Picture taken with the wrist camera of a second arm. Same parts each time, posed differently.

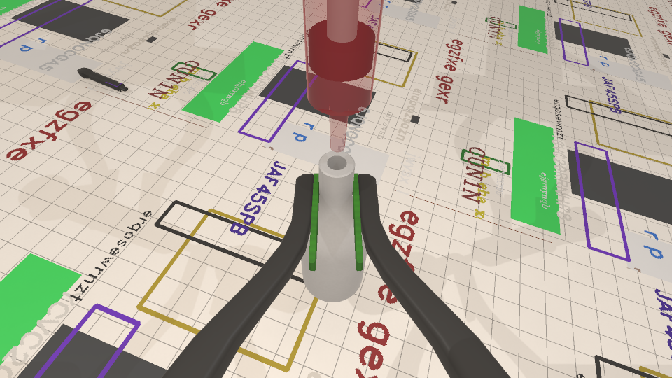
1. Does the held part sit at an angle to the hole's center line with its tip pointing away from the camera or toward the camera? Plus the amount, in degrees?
0°
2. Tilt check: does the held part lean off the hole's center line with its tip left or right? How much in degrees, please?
0°
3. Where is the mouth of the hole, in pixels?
[336, 162]

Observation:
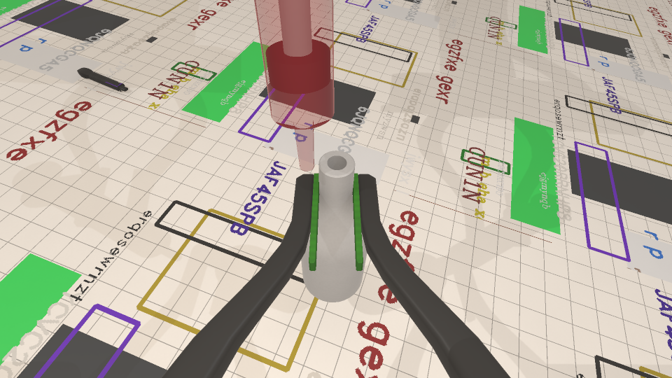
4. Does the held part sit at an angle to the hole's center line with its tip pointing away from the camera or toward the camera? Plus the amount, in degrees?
Toward, 8°
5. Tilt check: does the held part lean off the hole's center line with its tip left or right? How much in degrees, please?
Right, 1°
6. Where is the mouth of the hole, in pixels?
[336, 162]

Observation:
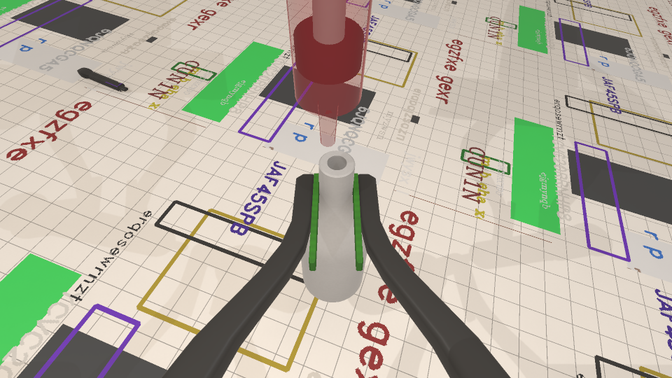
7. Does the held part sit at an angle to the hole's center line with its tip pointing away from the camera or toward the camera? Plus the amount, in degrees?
Away, 6°
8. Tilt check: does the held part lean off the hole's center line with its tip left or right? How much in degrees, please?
0°
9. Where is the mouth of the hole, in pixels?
[336, 162]

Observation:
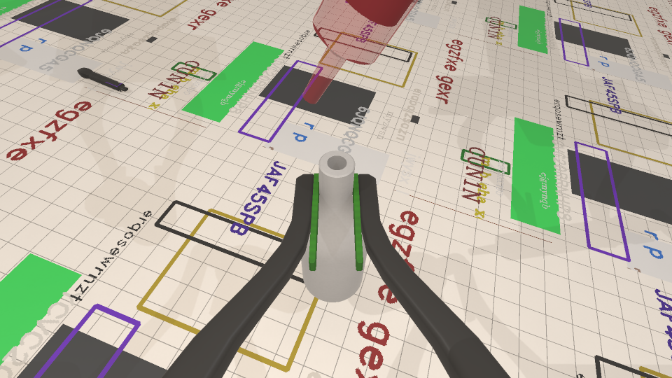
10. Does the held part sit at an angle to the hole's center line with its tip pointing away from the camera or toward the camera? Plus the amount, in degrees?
Away, 2°
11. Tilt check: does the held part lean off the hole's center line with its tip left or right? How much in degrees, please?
Left, 27°
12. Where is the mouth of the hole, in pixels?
[336, 162]

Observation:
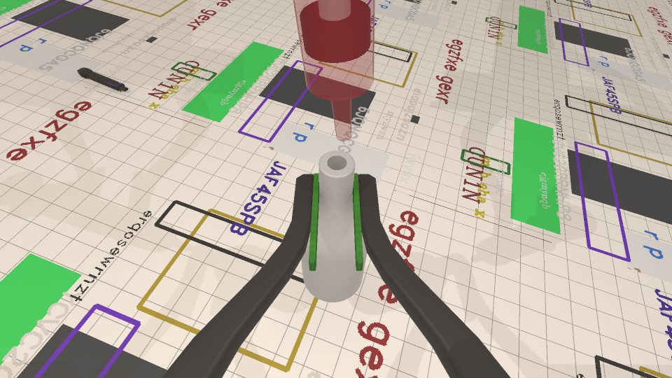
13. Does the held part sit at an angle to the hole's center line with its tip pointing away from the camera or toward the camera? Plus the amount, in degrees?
0°
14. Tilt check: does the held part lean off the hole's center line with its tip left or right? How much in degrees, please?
Right, 5°
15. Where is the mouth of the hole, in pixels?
[336, 162]

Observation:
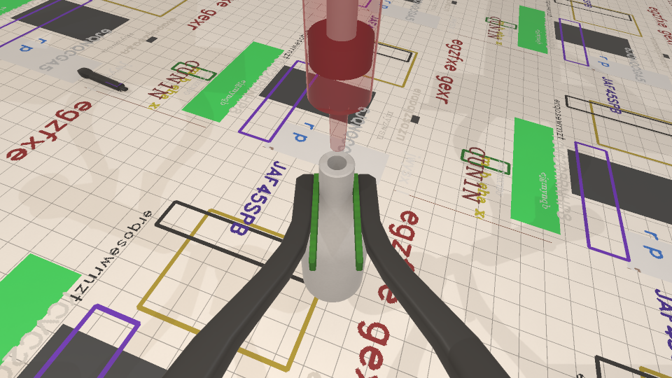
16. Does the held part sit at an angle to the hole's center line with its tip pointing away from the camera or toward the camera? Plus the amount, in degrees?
Toward, 1°
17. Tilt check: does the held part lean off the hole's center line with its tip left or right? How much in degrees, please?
0°
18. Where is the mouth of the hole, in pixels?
[336, 162]

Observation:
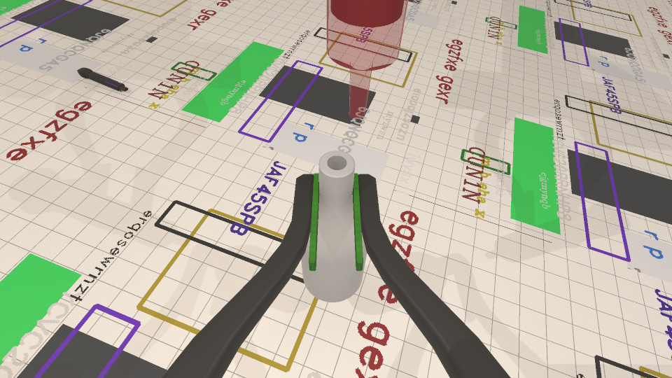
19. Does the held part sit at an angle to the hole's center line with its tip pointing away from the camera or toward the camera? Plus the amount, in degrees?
0°
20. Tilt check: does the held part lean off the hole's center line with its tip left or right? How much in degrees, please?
0°
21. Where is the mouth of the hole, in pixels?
[336, 162]

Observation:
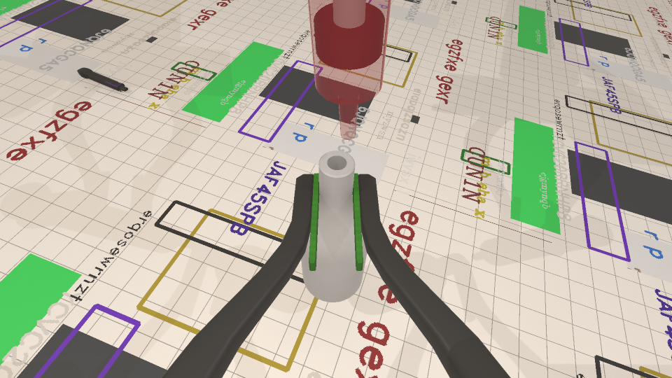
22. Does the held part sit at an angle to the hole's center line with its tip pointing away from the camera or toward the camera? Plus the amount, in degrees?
Away, 4°
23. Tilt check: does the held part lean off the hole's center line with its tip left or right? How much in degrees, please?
Right, 2°
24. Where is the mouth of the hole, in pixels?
[336, 162]
